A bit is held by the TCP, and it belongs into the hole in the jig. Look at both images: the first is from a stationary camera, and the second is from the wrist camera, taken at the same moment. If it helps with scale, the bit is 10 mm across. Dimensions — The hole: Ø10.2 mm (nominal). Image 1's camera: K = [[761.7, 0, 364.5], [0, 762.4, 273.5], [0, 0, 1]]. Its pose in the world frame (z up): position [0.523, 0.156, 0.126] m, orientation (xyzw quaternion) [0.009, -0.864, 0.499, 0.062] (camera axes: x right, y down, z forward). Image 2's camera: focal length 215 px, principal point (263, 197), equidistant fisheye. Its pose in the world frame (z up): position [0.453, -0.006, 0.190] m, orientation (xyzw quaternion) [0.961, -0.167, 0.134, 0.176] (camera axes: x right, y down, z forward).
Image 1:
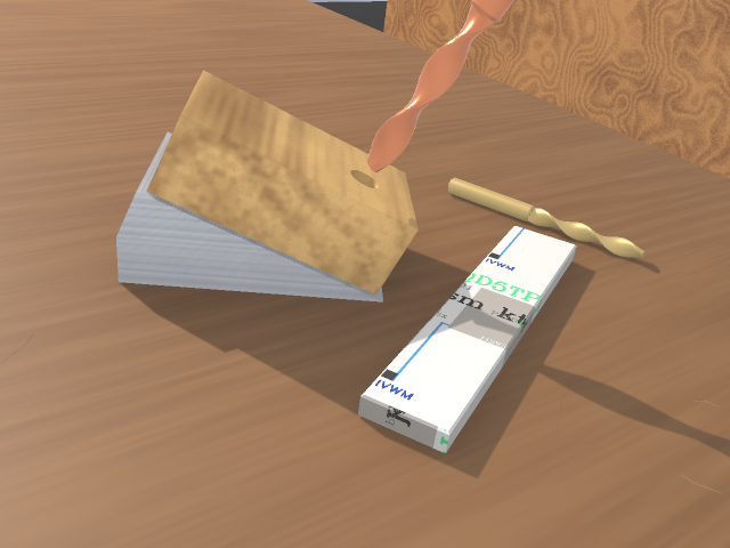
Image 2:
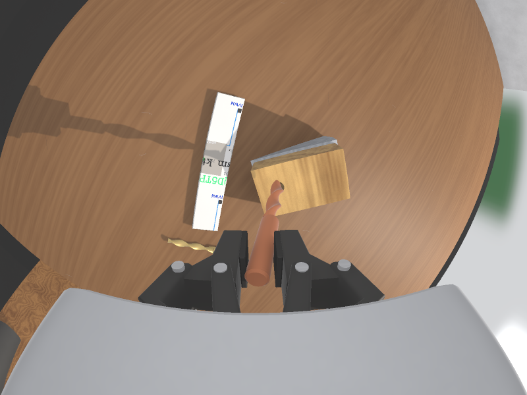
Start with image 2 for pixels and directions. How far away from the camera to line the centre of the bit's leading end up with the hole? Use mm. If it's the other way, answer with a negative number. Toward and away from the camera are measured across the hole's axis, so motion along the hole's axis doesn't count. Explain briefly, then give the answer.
Image 2: leading end at (278, 185), hole at (278, 187)
Image 1: leading end at (373, 165), hole at (364, 179)
Let g be the gap along the axis, d the offset away from image 2's camera, and s the offset to the right in image 2
s ≈ 0.1 mm
In image 2 it looks -1.6 mm out along the axis: 0.37 g + 0.93 d = -1.6
In image 1 it looks 5.1 mm out along the axis: 0.95 g + 0.32 d = 5.1
Solving: g = 6.9 mm, d = -4.5 mm
=> +4.5
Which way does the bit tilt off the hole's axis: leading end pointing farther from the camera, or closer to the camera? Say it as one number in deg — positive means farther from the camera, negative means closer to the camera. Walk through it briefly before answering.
If it were straight, the bit would be seen about 21° from end-on
It's seen about 22° from end-on
Its back end leans 22 - 21 = 1° farther from the camera, so its leading end points closer to the camera
=> -1
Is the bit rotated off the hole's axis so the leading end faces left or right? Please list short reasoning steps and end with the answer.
Leading end at (278, 185)
50 mm back along its center line: (271, 217)
If it were straight, that would be at (278, 216)
The difference has a component of 7.7 px left
At about 1.73 px/mm, that's 7.7 / 1.73 = 4.5 mm
Its back end leans asin(4.5 / 50) = 5° that way, so its leading end points right
=> right
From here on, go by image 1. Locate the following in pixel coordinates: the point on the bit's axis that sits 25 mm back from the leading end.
(420, 99)
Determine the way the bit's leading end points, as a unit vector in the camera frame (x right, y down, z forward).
[-0.56, 0.72, 0.41]
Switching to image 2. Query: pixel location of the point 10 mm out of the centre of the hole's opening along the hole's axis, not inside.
(278, 192)
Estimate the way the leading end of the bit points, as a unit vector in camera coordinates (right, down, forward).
[0.14, -0.41, 0.90]
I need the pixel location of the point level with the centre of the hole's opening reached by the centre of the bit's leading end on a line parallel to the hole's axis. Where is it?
(278, 182)
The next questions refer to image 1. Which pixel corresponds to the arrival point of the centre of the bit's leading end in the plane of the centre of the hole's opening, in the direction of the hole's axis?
(362, 183)
